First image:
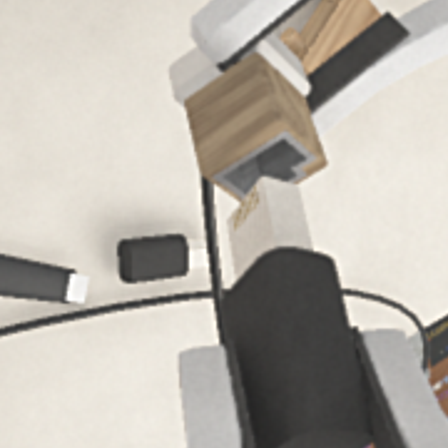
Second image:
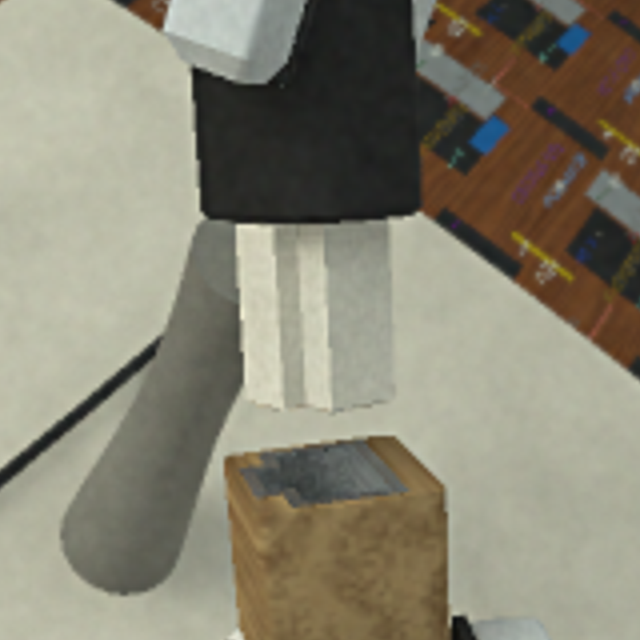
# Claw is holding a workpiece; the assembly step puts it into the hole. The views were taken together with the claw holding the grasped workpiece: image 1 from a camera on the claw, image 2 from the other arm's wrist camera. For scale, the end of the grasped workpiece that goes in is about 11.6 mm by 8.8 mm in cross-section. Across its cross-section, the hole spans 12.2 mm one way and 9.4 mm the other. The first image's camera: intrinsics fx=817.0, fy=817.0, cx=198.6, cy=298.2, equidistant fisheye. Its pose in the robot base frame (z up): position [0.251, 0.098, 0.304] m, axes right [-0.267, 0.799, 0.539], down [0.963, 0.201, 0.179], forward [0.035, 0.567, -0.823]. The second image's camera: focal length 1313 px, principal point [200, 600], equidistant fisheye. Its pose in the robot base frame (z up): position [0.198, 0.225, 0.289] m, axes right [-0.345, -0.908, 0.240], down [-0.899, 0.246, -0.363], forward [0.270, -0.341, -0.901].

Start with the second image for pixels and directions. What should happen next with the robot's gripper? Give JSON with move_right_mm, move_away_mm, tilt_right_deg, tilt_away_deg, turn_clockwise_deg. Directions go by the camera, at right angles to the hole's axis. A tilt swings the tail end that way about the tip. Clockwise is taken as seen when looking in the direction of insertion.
{"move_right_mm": 0.5, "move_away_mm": -2.1, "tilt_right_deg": -1, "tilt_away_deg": -3, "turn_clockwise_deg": 25}
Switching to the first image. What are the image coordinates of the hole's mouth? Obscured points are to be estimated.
[264, 167]
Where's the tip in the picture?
[261, 202]
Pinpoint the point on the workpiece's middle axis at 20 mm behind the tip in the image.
[282, 310]
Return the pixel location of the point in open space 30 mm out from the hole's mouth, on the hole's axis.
[309, 327]
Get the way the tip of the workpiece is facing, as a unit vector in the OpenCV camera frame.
[-0.10, -0.84, 0.53]
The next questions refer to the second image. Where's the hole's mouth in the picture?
[329, 471]
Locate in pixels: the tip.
[318, 397]
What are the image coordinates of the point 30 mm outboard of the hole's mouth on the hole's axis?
[302, 104]
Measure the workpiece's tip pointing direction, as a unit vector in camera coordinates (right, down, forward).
[0.07, 0.93, 0.35]
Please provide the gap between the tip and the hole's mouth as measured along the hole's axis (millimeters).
5.9
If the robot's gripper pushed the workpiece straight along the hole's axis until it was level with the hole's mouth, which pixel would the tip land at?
[323, 464]
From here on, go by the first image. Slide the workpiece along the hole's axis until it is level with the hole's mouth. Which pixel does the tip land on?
[254, 174]
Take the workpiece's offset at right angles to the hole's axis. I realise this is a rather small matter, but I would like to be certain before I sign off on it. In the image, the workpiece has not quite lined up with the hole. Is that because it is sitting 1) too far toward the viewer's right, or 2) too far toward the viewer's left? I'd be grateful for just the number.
2
